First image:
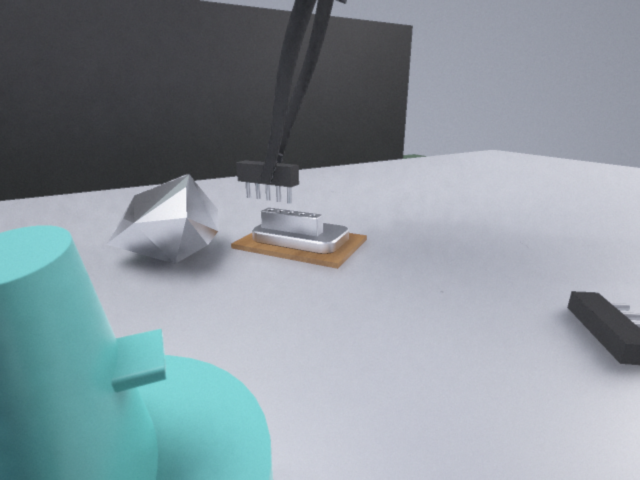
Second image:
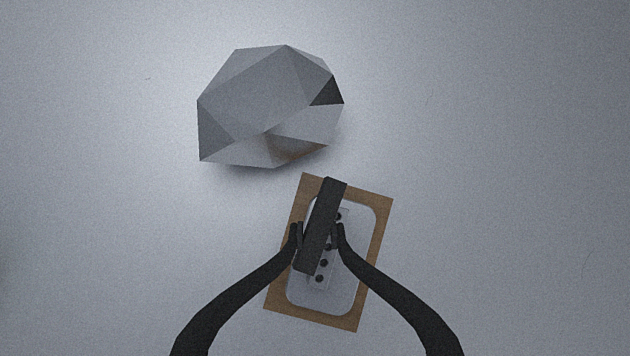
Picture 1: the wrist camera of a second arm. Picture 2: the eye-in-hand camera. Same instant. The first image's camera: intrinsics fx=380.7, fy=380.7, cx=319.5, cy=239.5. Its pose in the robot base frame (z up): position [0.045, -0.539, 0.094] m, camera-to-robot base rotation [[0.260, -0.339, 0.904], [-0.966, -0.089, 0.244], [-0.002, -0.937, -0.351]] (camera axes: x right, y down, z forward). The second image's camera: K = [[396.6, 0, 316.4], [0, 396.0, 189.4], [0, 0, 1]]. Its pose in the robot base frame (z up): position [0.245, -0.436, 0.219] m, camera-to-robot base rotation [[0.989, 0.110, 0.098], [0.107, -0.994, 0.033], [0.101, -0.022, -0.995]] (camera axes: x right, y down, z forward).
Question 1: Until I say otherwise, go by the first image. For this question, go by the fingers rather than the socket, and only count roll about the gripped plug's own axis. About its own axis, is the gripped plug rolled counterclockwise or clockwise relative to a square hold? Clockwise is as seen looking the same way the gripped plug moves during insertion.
Clockwise
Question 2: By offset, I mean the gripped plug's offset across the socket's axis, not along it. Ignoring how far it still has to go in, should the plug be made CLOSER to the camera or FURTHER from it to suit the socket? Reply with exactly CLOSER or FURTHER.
FURTHER
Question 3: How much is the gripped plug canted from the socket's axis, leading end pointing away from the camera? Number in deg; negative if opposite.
0
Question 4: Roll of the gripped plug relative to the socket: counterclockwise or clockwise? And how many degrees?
Clockwise, 4 degrees
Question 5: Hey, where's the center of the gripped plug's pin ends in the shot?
(268, 200)
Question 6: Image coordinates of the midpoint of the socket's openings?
(291, 212)
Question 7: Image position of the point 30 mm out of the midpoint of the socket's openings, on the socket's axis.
(290, 166)
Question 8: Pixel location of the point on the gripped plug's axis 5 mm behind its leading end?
(268, 192)
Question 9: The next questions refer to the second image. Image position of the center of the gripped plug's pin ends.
(315, 223)
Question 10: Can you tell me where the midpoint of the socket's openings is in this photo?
(328, 247)
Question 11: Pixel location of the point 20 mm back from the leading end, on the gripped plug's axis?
(319, 225)
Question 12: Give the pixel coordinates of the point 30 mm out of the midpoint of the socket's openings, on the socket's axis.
(337, 255)
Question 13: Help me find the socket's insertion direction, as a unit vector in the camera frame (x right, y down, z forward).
[-0.10, 0.02, 0.99]
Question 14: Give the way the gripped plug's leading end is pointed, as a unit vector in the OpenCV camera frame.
[-0.11, 0.03, 0.99]
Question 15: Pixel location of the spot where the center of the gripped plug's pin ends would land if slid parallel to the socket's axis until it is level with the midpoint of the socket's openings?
(313, 221)
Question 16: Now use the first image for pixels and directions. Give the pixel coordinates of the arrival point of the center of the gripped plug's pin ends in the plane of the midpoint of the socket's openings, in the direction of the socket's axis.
(269, 215)
